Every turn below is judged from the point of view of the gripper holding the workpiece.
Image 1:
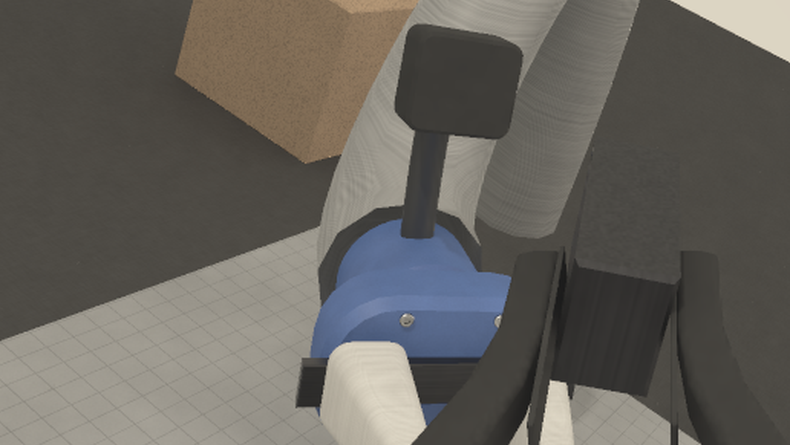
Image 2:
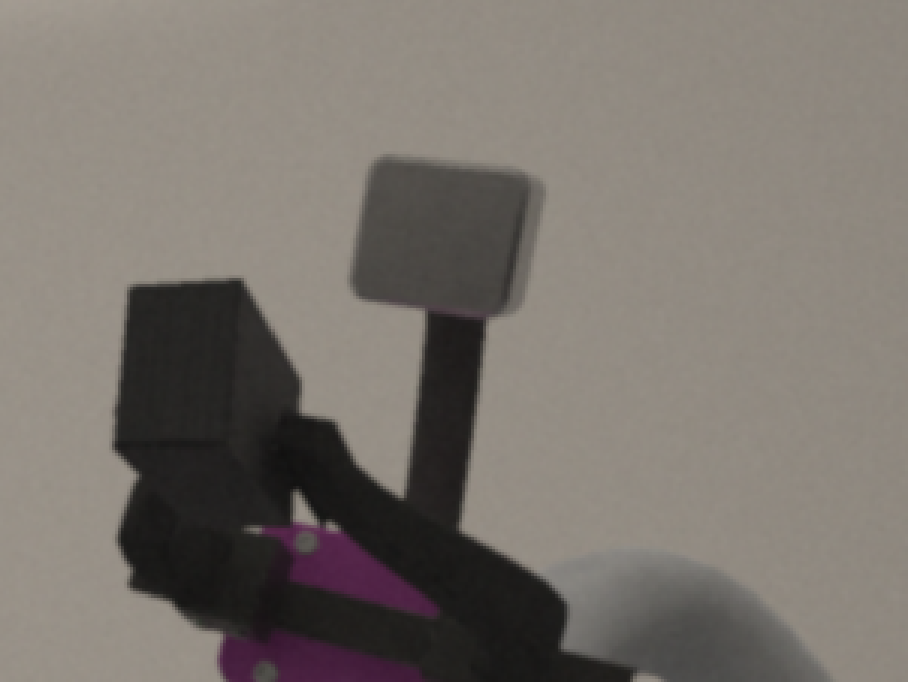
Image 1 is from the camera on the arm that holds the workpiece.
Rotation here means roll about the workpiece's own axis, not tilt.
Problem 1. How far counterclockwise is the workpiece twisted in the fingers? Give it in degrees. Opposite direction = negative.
-13
